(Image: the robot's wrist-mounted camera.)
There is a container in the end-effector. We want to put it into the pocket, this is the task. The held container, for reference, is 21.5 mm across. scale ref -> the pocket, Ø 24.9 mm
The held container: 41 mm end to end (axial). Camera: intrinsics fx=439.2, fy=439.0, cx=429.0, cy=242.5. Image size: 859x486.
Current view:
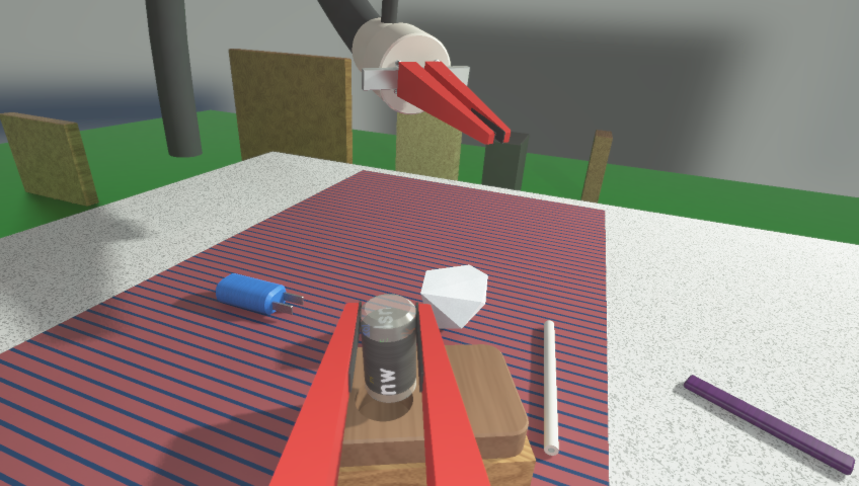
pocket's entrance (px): (384, 398)
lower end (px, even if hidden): (391, 386)
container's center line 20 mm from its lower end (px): (389, 349)
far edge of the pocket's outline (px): (385, 378)
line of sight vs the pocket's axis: 45°
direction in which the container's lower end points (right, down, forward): [-0.01, 0.89, 0.46]
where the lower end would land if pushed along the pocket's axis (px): (390, 398)
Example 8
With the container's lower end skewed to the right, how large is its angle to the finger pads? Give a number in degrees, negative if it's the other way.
3
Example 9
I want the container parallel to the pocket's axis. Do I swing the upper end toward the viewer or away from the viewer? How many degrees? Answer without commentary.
2° away
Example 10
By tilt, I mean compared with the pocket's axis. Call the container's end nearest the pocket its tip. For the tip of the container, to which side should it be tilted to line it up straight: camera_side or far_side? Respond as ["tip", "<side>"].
["tip", "camera_side"]
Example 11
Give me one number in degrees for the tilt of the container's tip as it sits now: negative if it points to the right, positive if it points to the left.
-3°
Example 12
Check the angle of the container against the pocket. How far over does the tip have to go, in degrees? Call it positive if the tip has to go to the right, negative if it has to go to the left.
-3°
